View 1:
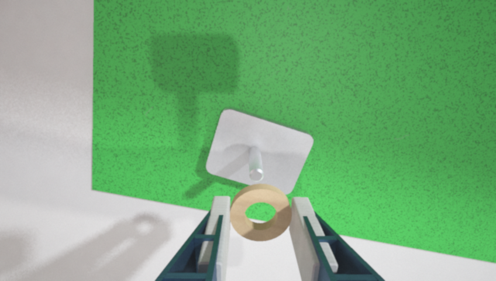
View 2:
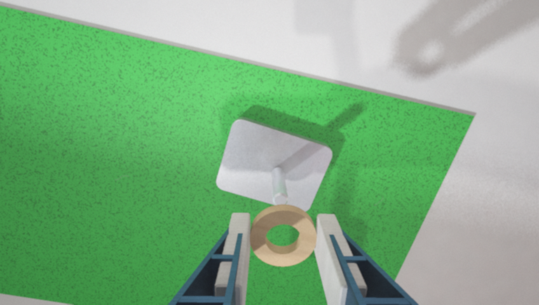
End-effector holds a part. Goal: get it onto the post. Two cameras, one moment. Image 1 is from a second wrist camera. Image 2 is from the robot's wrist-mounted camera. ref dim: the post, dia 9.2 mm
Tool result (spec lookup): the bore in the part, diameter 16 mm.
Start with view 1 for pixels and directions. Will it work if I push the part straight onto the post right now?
Yes. It's lined up and straight, so guide it straight on.

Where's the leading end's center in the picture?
(260, 209)

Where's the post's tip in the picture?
(256, 176)

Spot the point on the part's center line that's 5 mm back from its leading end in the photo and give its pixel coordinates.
(260, 215)

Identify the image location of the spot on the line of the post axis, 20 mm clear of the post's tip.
(258, 193)

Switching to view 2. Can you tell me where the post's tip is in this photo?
(280, 200)

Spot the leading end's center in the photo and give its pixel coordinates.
(282, 232)

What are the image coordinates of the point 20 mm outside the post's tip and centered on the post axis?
(282, 220)

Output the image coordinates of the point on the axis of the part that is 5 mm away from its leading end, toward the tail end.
(283, 239)

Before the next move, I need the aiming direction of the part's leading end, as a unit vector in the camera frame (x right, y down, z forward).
[0.00, -0.33, 0.94]

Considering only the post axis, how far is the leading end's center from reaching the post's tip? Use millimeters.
32.5 mm

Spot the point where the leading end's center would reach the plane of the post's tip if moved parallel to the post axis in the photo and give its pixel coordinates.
(279, 197)

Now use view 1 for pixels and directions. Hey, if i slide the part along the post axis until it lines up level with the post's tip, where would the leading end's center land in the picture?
(257, 178)
